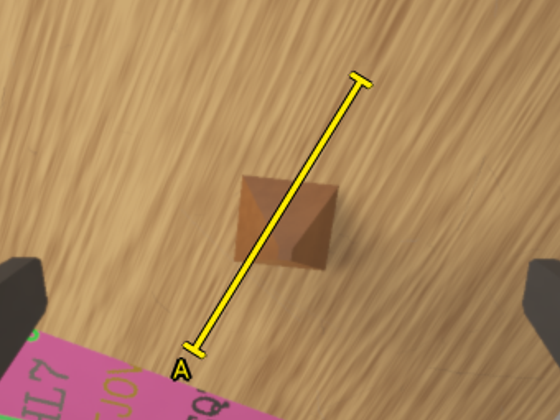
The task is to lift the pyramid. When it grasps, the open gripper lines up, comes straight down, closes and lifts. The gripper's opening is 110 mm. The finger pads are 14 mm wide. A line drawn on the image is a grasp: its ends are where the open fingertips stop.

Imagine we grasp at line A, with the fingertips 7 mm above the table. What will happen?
It slips out of the fingers as they lift.
